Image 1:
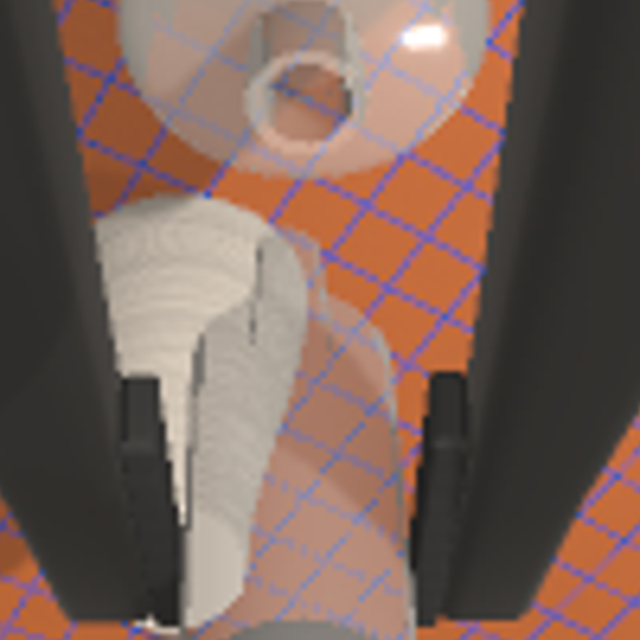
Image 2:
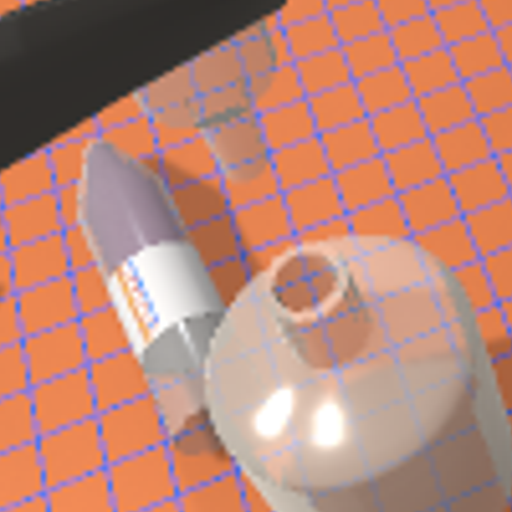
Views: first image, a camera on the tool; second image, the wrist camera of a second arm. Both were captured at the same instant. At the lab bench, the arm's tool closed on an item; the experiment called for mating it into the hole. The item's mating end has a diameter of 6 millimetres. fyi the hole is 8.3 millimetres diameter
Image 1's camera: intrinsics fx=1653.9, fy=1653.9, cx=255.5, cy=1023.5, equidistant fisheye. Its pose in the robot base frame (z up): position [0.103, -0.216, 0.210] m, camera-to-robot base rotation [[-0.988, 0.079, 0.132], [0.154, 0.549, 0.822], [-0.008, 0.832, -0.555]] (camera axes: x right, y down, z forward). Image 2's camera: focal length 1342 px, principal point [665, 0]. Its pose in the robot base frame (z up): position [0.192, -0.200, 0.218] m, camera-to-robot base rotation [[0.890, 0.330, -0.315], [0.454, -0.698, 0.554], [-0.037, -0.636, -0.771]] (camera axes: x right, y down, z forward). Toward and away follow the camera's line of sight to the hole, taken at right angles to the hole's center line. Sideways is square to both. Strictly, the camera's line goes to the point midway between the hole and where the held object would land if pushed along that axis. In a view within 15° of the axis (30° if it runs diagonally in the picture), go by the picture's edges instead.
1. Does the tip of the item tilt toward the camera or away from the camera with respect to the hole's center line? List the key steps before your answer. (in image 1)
Tip at [288, 253]
30 mm back along its center line: [294, 502]
If it were straight, that would be at [291, 484]
The difference has a component of 17.4 px away from the camera
At about 12.23 px/mm, that's 17.4 / 12.23 = 1.4 mm
Its back end leans asin(1.4 / 30) = 3° that way, so its tip points toward the camera
Answer: Toward

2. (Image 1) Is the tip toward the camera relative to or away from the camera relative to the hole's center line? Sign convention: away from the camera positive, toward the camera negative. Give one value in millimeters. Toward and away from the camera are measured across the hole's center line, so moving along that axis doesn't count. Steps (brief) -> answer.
Image 1: tip at [288, 253], hole at [306, 103]
Image 2: tip at [245, 164], hole at [305, 281]
Let g be the gap along the axis, d the offset away from image 1's camera, and s the offset to the right in image 1
s ≈ -1.9 mm
In image 1 it looks 11.8 mm out along the axis: 0.41 g + 0.91 d + 0.01 s = 11.8
In image 2 it looks 0.1 mm across the axis (right is positive): 0.91 d - 0.41 s = 0.1
Solving: g = 30.5 mm, d = -0.7 mm
Answer: -0.7

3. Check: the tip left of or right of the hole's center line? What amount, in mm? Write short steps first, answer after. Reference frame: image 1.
Tip at [288, 253], hole at [306, 103]
Gap along the axis ≈ 30.1 mm
Pushed straight in, it lands at [285, 97]
Its miss has a component of 20.8 px left
Scale that way ≈ 11.01 px/mm
Offset = 20.8 / 11.01 = 1.9 mm
Answer: Left, 1.9 mm

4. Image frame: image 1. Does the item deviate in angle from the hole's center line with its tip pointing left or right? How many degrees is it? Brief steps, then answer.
Tip at [288, 253]
30 mm back along its center line: [294, 502]
If it were straight, that would be at [291, 484]
The difference has a component of 2.1 px right
At about 15.78 px/mm, that's 2.1 / 15.78 = 0.1 mm
Its back end leans asin(0.1 / 30) = 0° that way
Answer: 0°

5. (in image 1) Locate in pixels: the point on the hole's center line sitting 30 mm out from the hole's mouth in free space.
[313, 259]

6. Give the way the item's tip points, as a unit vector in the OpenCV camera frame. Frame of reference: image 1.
[0.00, -0.86, 0.51]

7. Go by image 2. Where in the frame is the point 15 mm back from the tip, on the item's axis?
[208, 77]

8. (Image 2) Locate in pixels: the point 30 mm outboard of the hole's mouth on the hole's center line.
[238, 152]

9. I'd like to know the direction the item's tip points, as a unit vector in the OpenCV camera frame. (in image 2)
[0.01, 0.67, 0.74]

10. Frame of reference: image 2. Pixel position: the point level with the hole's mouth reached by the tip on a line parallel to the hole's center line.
[312, 293]
